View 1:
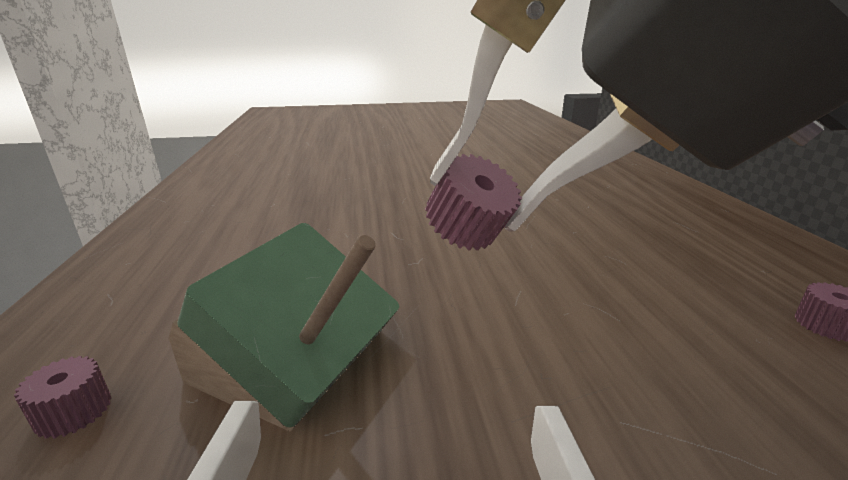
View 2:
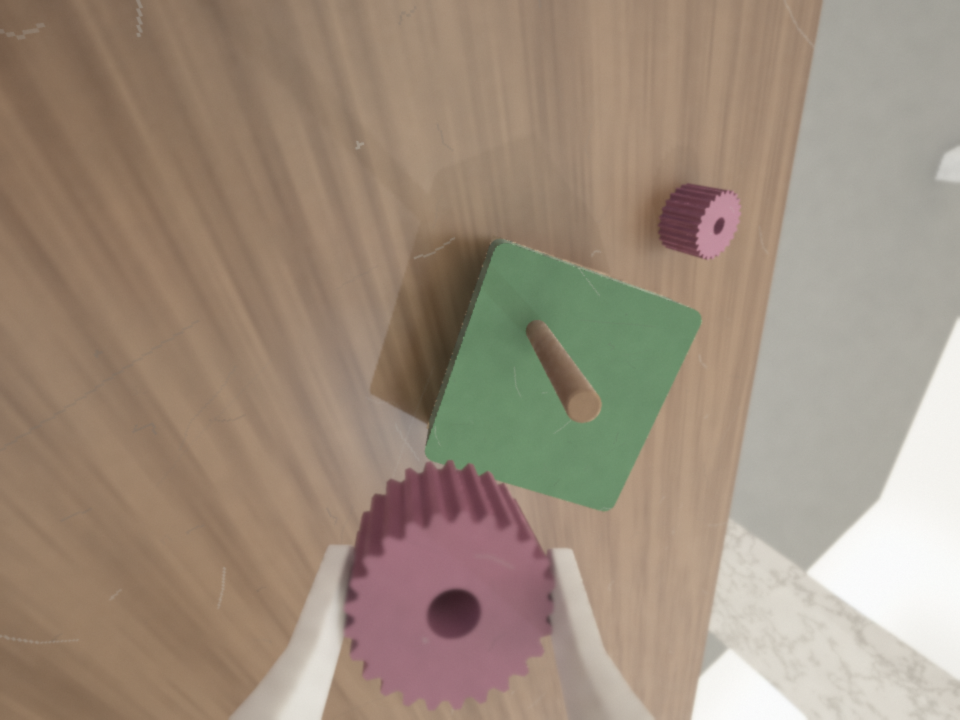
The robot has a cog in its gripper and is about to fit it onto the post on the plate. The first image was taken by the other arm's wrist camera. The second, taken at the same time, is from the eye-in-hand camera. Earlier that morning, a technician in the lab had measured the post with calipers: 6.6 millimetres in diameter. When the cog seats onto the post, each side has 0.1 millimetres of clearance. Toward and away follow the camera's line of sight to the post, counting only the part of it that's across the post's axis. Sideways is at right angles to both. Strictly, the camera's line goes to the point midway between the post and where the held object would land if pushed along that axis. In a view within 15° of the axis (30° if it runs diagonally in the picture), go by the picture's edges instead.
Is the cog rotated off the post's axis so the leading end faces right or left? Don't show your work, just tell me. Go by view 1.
right
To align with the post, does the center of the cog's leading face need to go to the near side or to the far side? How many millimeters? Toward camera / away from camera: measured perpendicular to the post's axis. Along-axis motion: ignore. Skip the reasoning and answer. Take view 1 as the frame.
near side, 21 mm
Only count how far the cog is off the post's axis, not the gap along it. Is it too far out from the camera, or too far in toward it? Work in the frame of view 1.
Too far out from the camera, 21 mm.
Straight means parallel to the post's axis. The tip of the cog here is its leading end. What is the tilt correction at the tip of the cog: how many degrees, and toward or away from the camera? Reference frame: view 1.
9° toward the camera
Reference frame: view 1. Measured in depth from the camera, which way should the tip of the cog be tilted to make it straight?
Toward the camera
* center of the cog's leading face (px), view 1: [461, 219]
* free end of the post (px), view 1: [367, 241]
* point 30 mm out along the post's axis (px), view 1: [409, 173]
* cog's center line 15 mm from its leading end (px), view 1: [480, 189]
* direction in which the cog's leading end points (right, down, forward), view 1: [-0.35, 0.62, 0.71]
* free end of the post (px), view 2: [583, 406]
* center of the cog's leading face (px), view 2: [442, 540]
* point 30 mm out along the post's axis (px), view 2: [640, 498]
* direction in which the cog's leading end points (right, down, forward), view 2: [-0.15, -0.15, 0.98]
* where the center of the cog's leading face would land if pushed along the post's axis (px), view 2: [445, 491]
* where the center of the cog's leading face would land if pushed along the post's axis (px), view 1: [439, 247]
